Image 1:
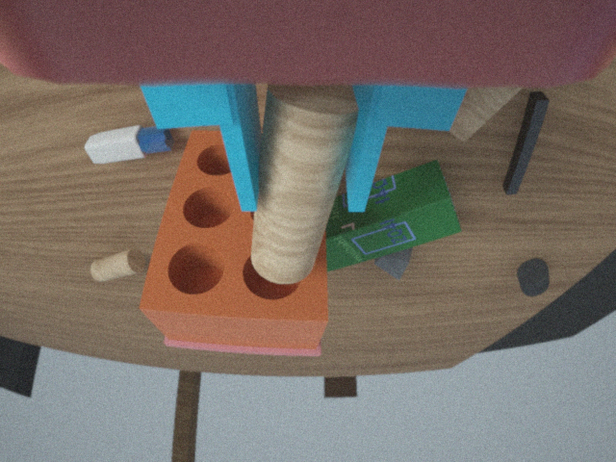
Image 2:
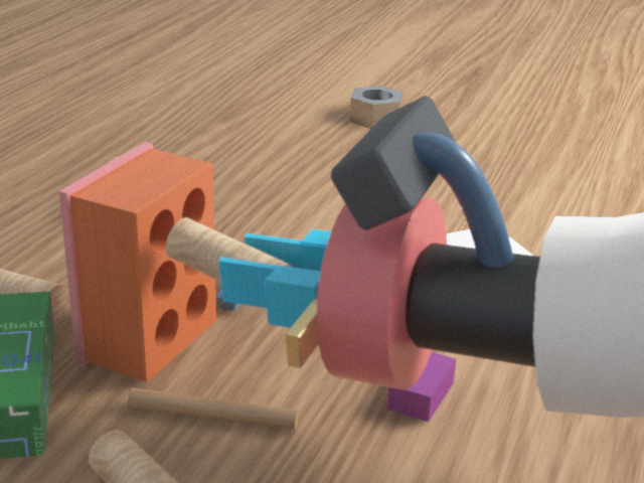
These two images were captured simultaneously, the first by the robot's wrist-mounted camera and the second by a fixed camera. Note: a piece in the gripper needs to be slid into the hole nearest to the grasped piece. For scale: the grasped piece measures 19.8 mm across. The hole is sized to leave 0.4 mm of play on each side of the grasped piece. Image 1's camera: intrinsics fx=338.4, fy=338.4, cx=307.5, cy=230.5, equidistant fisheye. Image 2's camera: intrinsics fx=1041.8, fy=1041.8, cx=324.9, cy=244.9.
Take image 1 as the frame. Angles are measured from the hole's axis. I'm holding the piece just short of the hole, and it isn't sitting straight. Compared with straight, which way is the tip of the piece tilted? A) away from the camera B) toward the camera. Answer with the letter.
B

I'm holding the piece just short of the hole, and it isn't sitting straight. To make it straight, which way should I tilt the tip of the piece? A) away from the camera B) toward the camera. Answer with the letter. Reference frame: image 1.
A

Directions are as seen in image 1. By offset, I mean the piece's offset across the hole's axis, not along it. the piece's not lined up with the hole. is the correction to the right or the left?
to the left

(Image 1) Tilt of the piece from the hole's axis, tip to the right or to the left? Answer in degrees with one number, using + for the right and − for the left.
-5.3

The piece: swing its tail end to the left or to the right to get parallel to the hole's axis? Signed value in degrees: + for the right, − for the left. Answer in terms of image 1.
-5.3

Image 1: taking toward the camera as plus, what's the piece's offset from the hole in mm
+0.8 mm

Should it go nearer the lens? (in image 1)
No

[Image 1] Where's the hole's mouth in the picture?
(272, 272)

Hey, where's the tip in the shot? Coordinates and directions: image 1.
(282, 257)

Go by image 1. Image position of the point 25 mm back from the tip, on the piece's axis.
(294, 199)

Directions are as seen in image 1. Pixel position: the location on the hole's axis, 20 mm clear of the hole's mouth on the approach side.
(272, 240)

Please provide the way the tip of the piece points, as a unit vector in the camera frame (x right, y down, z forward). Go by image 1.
[-0.17, 0.65, 0.74]

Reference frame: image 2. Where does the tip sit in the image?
(179, 238)

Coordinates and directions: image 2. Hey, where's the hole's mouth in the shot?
(162, 230)

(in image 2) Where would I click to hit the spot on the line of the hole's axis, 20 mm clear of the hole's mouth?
(198, 240)

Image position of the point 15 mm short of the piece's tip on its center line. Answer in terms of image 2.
(205, 250)

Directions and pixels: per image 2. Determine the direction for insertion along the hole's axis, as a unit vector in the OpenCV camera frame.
[-0.90, -0.23, 0.38]

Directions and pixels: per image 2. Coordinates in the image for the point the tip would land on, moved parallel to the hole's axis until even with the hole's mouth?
(158, 232)

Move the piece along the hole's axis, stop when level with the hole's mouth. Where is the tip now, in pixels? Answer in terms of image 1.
(282, 274)

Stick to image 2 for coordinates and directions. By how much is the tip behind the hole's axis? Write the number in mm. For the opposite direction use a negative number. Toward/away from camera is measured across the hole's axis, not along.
-3.2
